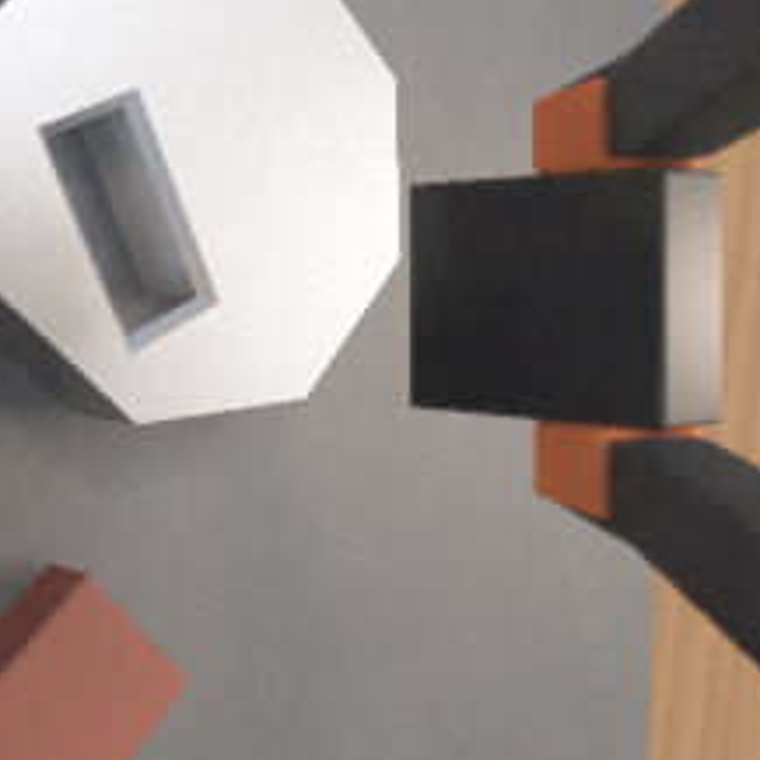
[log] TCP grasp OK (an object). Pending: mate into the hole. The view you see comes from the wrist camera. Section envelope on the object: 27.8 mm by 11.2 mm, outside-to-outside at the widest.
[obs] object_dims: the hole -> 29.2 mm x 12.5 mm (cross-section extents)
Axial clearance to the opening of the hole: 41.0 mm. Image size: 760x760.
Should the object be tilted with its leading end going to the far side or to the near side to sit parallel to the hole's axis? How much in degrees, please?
3° to the near side
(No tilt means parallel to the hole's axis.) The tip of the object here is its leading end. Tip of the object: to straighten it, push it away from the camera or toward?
Toward
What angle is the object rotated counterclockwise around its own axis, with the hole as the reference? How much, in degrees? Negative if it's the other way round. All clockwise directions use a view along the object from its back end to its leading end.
-25
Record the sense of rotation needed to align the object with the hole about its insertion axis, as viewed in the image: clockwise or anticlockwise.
anticlockwise
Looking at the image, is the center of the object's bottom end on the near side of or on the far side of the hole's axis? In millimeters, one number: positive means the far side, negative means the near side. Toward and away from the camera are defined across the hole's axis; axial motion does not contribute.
17.3
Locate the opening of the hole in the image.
(134, 221)
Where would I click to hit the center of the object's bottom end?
(438, 295)
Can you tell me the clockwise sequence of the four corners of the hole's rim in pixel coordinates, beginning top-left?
(54, 136), (131, 104), (205, 296), (136, 336)
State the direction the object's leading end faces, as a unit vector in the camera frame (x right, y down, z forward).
[-0.75, 0.00, 0.66]
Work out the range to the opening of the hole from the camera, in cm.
18.4 cm
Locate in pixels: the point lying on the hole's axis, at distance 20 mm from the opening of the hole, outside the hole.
(225, 219)
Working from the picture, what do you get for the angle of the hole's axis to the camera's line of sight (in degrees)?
34
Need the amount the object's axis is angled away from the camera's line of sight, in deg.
43
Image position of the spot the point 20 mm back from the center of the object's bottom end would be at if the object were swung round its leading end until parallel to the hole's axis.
(561, 299)
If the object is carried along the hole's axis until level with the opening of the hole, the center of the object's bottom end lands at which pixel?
(236, 288)
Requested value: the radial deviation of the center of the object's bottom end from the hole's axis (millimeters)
19.6
